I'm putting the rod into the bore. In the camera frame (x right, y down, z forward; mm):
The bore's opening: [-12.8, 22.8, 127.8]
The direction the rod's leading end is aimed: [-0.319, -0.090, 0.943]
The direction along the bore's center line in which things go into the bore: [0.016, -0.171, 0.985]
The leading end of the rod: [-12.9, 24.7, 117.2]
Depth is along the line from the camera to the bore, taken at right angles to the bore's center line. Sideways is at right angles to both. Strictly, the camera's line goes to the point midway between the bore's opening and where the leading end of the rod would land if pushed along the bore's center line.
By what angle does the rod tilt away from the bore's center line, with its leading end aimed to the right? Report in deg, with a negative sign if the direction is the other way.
-17

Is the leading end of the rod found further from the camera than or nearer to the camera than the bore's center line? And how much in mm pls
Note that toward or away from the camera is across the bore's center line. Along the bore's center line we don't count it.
further, 0.1 mm

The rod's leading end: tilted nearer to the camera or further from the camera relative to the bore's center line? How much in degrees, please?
further, 10 degrees
